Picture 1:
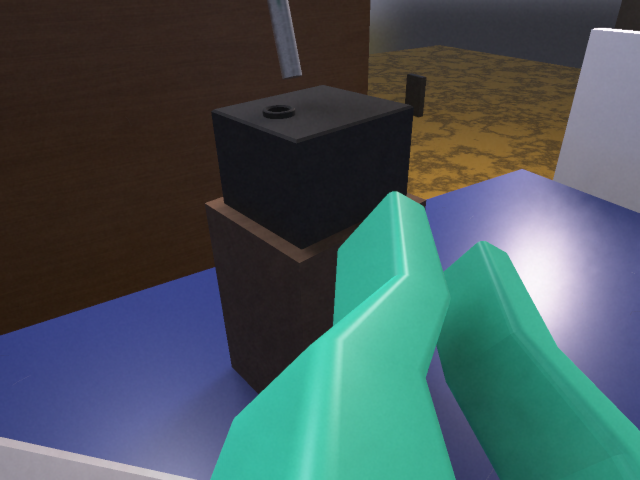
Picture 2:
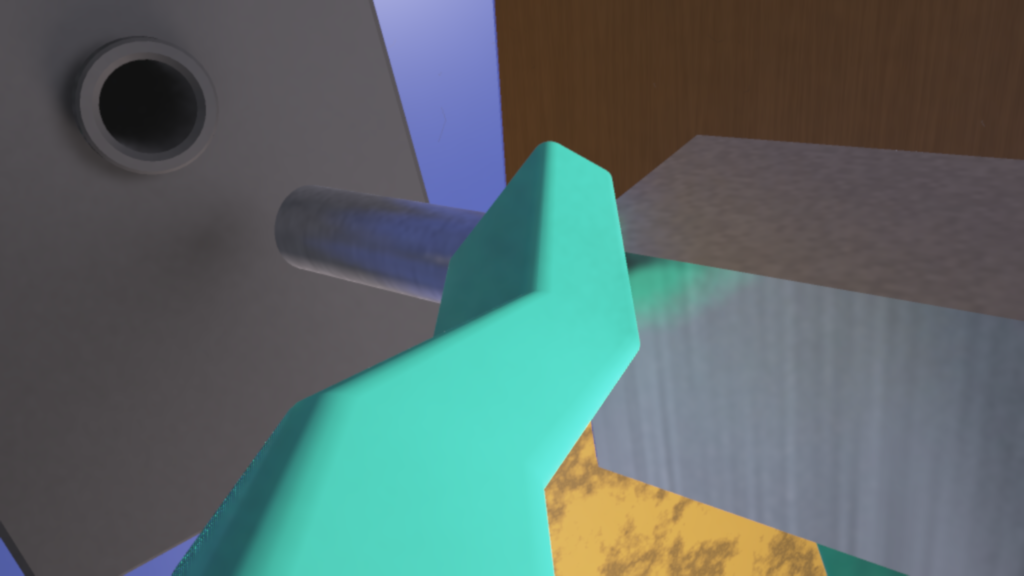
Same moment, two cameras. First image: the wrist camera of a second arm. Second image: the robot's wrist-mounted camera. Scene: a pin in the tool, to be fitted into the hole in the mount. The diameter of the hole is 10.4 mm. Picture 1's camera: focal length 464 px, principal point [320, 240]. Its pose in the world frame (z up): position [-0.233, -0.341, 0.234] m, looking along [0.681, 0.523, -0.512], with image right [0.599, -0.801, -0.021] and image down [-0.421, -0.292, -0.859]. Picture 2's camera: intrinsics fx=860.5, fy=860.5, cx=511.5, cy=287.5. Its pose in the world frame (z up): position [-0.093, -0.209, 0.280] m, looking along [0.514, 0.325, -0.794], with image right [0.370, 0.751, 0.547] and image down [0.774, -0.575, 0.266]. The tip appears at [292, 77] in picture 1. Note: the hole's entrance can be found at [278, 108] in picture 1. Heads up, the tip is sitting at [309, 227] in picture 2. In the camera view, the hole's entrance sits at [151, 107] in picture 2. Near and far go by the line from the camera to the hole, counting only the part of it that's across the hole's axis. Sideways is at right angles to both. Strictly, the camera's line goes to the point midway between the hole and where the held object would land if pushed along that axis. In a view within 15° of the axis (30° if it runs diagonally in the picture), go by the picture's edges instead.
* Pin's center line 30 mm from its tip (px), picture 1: [279, 10]
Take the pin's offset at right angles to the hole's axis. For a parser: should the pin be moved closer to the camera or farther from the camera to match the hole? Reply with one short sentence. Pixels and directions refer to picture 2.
It should be moved closer to the camera.
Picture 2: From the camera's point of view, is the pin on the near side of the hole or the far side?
The far side.
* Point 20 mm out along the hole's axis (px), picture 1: [275, 62]
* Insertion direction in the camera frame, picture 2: [-0.55, -0.27, 0.79]
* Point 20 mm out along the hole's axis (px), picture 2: [197, 129]
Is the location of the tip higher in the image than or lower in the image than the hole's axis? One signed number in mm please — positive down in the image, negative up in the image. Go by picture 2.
3
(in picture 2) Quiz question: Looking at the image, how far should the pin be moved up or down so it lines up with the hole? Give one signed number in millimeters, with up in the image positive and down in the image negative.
+3 mm
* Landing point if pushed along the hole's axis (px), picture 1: [293, 98]
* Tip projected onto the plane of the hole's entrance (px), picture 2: [280, 210]
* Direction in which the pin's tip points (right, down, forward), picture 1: [0.19, 0.95, 0.24]
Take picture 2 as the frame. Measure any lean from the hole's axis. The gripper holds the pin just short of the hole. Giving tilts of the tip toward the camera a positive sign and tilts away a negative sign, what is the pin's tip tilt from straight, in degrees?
+15°
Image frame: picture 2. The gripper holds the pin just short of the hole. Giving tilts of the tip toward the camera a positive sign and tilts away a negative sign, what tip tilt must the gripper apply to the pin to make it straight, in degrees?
-15°
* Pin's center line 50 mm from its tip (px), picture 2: [712, 309]
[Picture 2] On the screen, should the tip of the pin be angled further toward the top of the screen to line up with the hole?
Yes
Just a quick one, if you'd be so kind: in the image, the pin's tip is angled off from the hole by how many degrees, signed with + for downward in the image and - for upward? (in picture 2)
+12°
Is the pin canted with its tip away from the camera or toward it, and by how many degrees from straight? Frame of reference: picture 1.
Tip toward the camera, 17°
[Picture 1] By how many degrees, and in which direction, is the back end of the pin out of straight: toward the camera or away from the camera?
17°, away from the camera
